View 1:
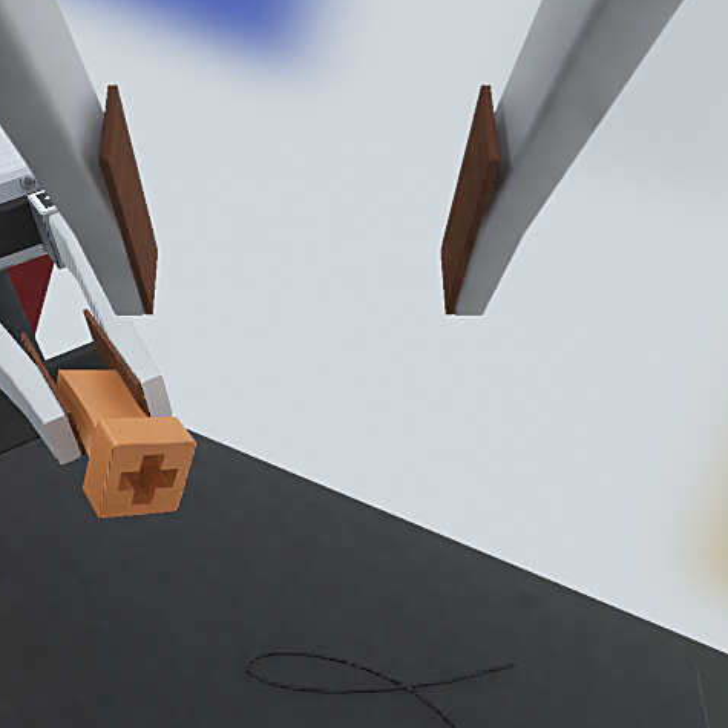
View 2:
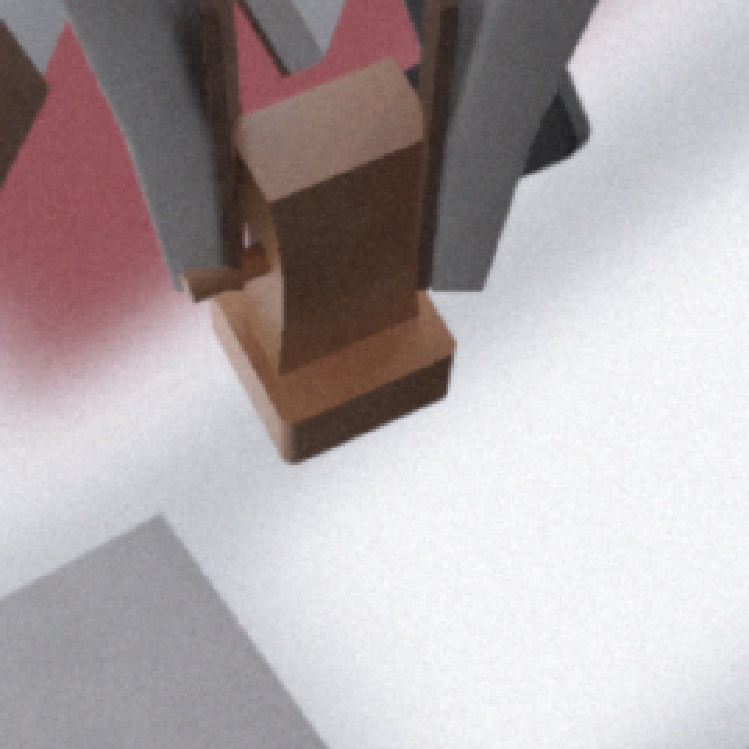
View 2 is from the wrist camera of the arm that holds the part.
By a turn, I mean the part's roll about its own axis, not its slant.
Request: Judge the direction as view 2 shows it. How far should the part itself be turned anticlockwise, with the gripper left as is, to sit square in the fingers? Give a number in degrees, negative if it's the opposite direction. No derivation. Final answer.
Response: -26

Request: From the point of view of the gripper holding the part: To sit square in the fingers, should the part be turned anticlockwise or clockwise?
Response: Clockwise

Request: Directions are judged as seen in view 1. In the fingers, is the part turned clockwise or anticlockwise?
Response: Clockwise

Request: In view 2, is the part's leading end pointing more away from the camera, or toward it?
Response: Away
